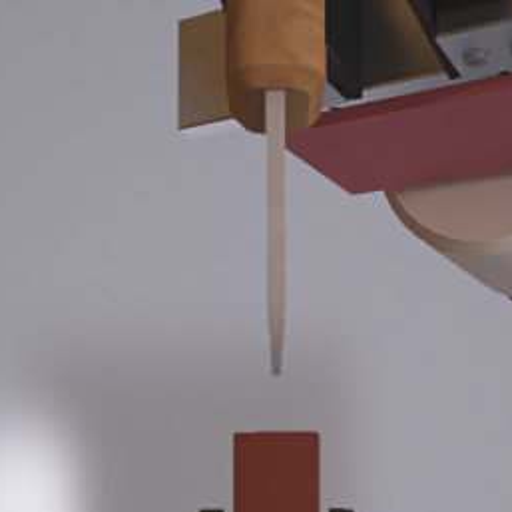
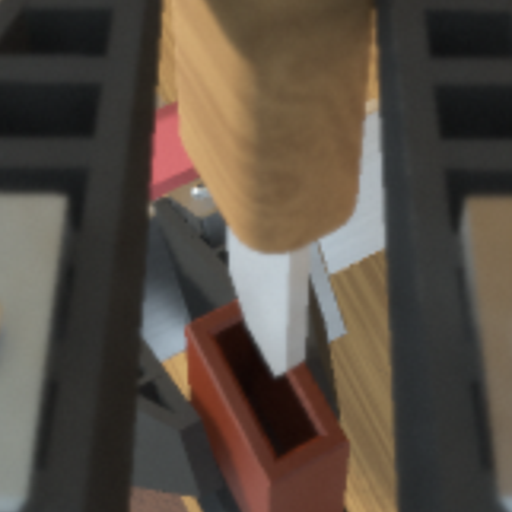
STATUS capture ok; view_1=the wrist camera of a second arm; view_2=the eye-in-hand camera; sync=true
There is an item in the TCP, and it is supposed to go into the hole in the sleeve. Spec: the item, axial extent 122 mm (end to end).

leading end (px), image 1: (276, 372)
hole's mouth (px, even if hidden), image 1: (276, 435)
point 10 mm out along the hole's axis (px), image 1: (276, 360)
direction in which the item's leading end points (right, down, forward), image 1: [0.00, 1.00, 0.00]
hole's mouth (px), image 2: (264, 381)
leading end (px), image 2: (265, 347)
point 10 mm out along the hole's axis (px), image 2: (265, 339)
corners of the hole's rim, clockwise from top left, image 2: (212, 332), (252, 312), (319, 432), (278, 456)
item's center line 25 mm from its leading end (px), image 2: (266, 228)
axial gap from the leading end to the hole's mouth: 0.0085 m
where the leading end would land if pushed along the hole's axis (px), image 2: (265, 383)
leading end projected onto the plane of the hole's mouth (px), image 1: (276, 435)
